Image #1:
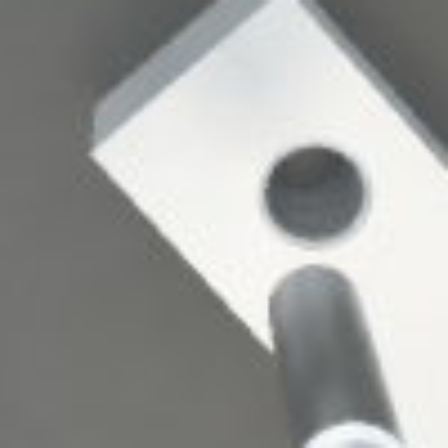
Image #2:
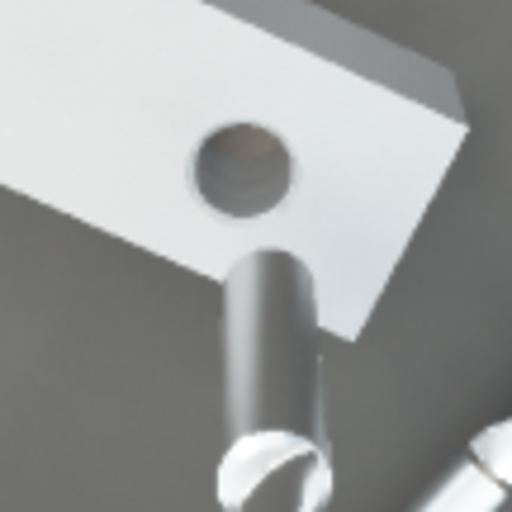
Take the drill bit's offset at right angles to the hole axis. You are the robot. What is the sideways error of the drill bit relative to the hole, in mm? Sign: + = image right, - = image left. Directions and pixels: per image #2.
+3 mm
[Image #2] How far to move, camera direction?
1 mm away from the camera.
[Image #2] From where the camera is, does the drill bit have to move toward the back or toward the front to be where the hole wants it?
back
